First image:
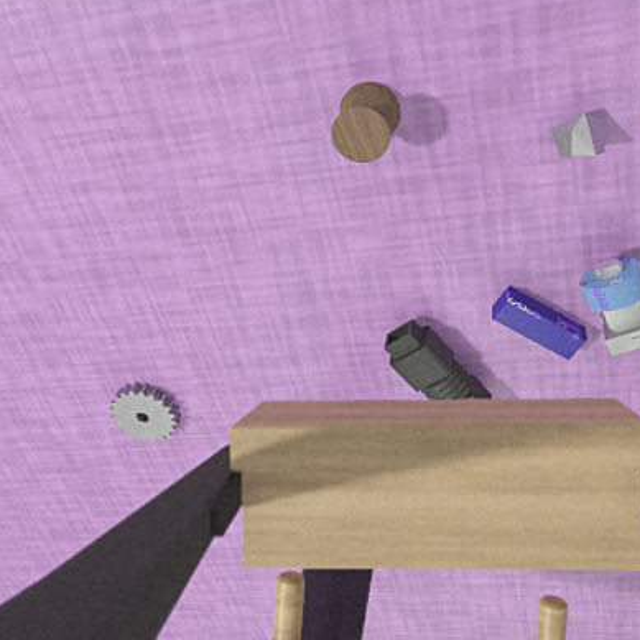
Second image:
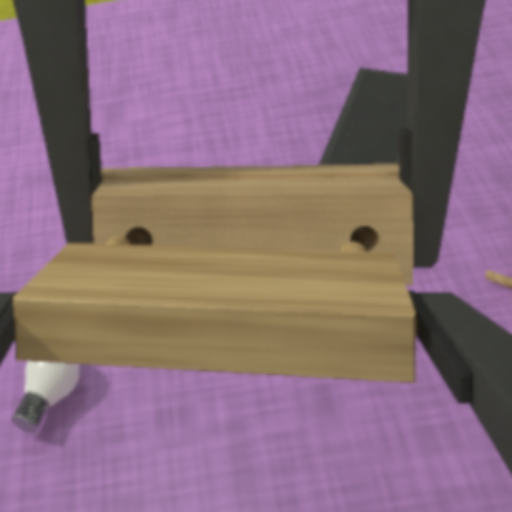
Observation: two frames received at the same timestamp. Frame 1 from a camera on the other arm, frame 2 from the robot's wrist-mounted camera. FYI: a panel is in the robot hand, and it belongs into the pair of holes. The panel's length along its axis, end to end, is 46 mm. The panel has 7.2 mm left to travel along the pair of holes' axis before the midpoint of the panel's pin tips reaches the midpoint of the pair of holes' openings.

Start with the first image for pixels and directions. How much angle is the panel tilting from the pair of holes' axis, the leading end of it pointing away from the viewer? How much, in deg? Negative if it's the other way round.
0
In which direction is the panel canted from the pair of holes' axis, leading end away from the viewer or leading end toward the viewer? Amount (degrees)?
0 degrees
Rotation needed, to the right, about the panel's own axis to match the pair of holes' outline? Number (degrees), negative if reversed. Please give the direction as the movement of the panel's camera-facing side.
0
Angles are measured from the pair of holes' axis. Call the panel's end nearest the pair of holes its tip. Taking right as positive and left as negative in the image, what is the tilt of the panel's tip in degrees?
5°
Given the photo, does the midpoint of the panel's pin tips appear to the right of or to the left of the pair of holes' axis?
Left
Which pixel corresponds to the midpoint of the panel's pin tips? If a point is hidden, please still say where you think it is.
(420, 587)
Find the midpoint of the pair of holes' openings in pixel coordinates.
(439, 546)
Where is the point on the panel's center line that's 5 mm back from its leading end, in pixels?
(419, 615)
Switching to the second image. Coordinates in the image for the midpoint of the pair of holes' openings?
(250, 240)
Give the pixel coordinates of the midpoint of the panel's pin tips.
(233, 250)
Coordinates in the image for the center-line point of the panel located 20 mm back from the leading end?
(223, 282)
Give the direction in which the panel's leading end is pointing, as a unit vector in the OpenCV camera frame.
[0.19, -0.07, 0.98]
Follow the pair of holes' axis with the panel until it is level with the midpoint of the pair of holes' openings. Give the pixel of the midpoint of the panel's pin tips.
(233, 240)
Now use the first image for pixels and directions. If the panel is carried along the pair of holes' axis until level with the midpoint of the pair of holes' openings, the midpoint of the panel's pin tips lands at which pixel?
(420, 546)
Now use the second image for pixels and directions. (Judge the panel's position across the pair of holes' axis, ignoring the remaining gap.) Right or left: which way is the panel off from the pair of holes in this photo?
It's off to the left.
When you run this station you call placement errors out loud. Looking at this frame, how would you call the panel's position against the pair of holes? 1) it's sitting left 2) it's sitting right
1
